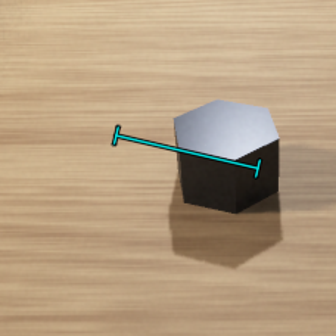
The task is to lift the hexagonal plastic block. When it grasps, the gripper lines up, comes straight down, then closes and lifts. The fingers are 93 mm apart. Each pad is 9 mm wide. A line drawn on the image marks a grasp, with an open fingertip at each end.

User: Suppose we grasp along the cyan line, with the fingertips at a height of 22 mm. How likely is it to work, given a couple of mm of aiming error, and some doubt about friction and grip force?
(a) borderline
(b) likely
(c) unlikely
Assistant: c
